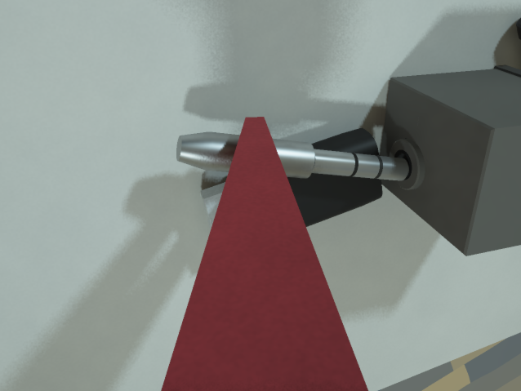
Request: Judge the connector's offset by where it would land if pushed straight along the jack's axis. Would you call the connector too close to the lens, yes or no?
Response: Yes

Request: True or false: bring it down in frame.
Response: False

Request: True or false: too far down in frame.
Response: True

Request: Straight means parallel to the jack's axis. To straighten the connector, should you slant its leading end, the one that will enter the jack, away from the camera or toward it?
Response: toward

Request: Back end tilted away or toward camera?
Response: toward

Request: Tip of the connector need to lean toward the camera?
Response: Yes

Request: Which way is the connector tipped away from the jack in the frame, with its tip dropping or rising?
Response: dropping
